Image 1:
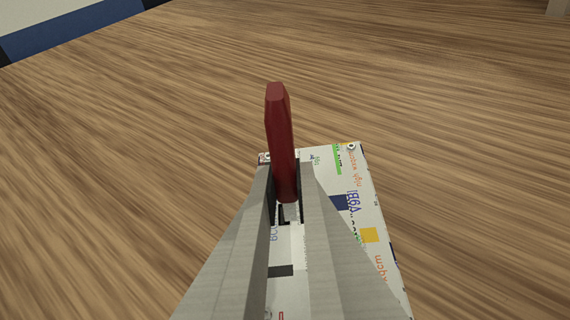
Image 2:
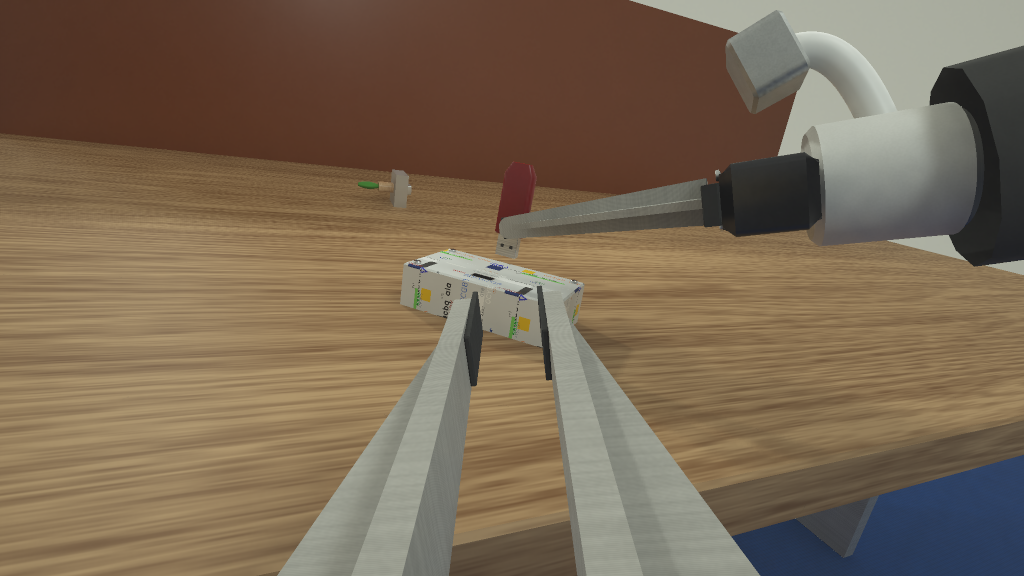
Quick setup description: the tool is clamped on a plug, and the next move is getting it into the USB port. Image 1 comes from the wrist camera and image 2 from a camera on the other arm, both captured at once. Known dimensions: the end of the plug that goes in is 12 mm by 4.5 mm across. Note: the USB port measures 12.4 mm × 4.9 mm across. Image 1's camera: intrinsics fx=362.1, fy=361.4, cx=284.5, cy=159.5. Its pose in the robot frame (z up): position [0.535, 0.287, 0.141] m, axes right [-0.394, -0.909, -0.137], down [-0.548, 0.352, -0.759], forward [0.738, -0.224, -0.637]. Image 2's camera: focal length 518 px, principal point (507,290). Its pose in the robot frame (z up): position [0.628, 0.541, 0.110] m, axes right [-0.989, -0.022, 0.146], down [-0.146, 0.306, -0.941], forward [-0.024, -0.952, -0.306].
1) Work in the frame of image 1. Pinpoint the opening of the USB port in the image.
(283,214)
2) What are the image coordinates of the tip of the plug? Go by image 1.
(290,209)
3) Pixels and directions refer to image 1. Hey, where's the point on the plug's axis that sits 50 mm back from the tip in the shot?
(275,92)
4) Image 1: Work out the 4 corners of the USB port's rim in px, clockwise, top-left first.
(278,203), (289,202), (290,224), (278,226)
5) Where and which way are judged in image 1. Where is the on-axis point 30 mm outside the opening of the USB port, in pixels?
(272,160)
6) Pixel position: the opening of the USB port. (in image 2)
(482,276)
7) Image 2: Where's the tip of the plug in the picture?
(506,255)
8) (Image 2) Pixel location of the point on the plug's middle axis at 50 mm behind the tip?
(522,164)
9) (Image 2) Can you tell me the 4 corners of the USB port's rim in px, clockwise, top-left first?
(471,275), (475,273), (494,278), (490,280)
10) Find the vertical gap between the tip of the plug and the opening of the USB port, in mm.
14.1 mm
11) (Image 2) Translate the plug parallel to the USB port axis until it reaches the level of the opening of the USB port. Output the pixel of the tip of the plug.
(502,279)
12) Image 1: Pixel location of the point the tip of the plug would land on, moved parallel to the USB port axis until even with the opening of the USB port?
(294,232)
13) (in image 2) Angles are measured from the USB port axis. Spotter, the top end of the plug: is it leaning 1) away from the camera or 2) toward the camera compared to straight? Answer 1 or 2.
1
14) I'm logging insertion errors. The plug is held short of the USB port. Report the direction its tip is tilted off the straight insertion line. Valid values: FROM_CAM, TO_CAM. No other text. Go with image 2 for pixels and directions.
TO_CAM
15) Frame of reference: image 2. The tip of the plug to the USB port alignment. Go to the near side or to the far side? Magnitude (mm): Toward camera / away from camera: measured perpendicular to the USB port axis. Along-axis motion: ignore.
far side, 0.1 mm
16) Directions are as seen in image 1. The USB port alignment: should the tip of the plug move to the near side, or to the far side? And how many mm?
far side, 10.9 mm
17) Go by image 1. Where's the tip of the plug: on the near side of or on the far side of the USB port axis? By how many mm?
near side, 10.9 mm
